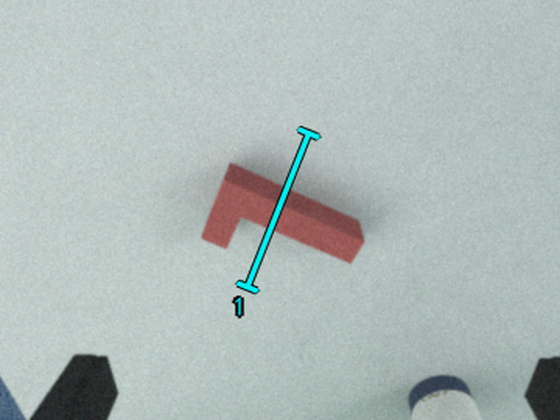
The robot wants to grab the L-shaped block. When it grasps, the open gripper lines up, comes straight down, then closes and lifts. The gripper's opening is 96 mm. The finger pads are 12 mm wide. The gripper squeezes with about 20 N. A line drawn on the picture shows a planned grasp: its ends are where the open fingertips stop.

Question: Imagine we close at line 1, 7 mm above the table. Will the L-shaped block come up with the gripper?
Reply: Yes
